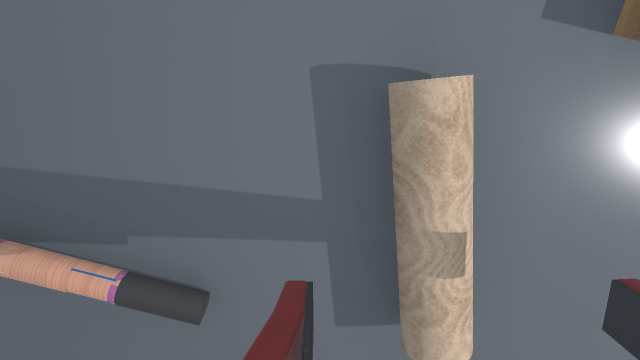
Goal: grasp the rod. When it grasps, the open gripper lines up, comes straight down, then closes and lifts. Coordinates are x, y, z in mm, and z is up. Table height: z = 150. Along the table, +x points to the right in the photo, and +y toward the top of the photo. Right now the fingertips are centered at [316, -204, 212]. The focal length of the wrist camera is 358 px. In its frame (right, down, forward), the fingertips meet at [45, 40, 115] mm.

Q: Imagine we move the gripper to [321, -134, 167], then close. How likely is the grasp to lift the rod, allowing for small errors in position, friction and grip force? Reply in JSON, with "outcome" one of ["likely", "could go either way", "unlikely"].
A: {"outcome": "likely"}

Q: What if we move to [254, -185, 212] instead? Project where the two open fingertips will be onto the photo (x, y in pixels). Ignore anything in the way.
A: [115, 249] and [417, 247]

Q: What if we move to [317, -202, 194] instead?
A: [319, 274] and [575, 272]

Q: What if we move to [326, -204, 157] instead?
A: [338, 239] and [538, 237]

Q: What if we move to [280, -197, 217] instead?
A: [194, 294] and [505, 293]

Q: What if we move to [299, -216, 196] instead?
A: [270, 309] and [521, 308]
